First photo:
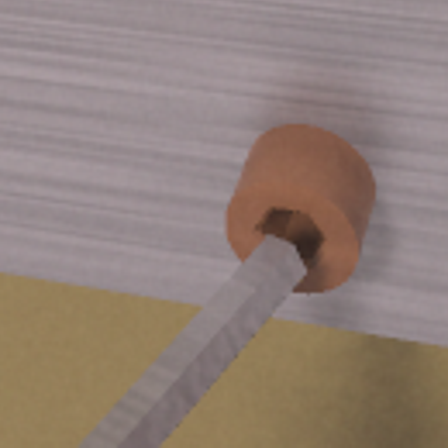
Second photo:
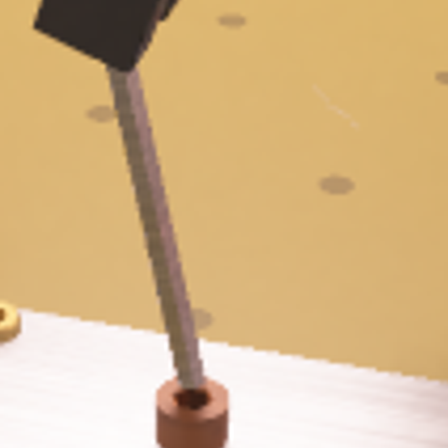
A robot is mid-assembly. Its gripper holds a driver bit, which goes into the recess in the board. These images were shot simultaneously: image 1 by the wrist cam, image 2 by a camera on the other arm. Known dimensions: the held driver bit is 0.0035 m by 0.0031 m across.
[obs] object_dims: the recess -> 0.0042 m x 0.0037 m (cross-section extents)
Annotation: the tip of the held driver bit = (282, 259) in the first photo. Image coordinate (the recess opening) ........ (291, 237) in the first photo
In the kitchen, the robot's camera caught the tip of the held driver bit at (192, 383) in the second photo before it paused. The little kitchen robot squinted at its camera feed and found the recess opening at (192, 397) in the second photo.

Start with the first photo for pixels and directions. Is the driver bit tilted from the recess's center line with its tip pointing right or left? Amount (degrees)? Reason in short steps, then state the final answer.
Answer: Tip at (282, 259)
10 mm back along its center line: (195, 359)
If it were straight, that would be at (239, 389)
The difference has a component of 51.2 px left
At about 18.27 px/mm, that's 51.2 / 18.27 = 2.8 mm
Its tail end leans asin(2.8 / 10) = 16° that way, so its tip points right
So: Right, 16 deg
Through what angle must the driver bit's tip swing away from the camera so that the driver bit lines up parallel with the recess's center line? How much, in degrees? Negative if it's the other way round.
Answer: -2
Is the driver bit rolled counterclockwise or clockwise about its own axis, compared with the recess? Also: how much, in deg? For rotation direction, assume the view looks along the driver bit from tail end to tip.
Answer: Clockwise, 3 deg
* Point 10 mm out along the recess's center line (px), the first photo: (248, 364)
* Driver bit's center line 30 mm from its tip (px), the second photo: (136, 131)
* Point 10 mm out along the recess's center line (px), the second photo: (194, 323)
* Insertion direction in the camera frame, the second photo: [0.01, 0.84, 0.55]
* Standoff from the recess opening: 1.8 mm
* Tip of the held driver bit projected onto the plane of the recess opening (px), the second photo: (192, 397)
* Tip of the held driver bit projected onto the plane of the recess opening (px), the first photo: (290, 237)
